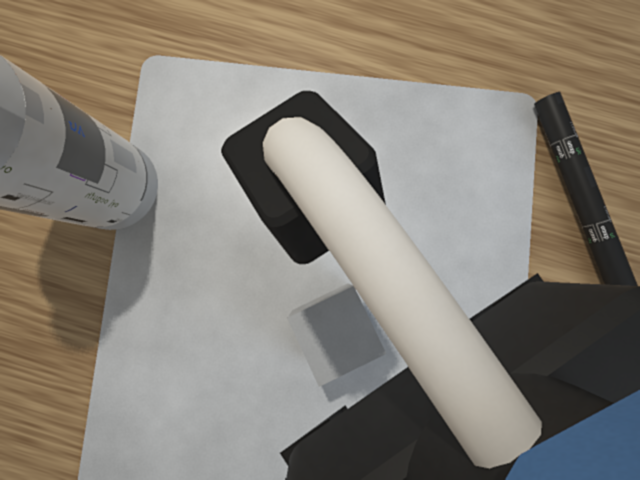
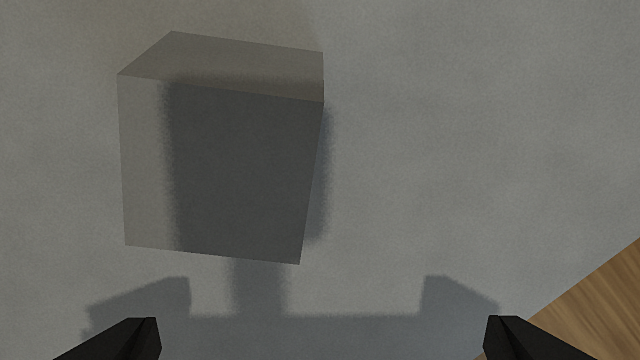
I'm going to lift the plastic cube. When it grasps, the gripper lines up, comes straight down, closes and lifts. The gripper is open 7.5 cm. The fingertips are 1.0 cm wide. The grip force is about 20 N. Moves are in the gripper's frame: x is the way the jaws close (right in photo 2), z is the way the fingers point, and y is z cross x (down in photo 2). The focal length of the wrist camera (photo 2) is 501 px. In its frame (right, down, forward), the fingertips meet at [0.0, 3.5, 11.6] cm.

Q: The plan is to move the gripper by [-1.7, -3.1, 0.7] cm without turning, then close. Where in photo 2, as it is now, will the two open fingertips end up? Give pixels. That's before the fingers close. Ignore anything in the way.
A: [67, 202] and [418, 200]

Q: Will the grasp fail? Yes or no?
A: Yes
